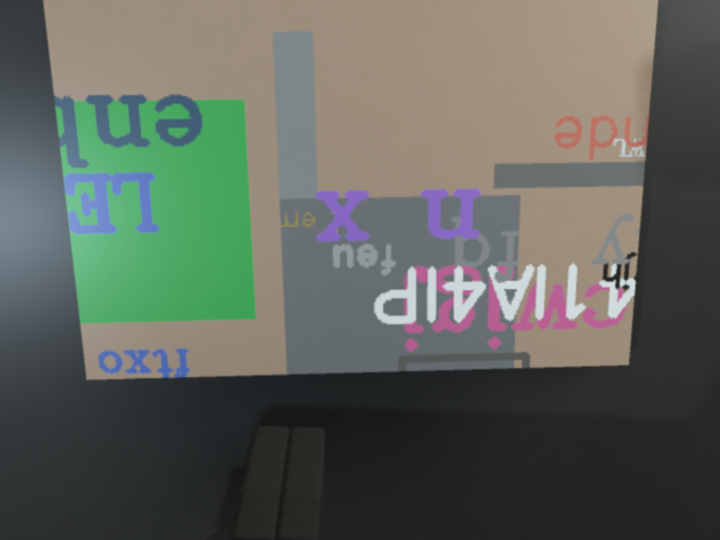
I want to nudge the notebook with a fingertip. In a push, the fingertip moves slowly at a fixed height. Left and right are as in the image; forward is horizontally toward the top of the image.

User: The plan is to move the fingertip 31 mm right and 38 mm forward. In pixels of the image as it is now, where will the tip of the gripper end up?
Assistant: (413, 302)

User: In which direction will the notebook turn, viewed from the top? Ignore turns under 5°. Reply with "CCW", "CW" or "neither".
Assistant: CCW
